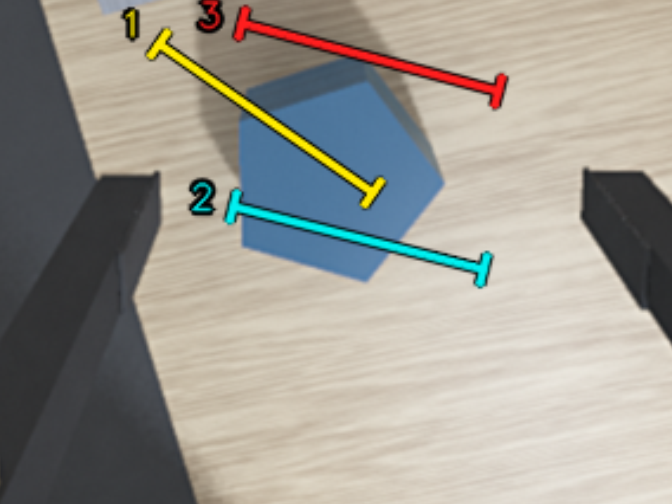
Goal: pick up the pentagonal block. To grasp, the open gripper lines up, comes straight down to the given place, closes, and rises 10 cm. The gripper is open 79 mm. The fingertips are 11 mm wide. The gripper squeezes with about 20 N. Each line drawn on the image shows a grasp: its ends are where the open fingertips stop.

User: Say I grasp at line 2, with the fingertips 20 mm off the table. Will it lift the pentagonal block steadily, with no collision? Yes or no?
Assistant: Yes
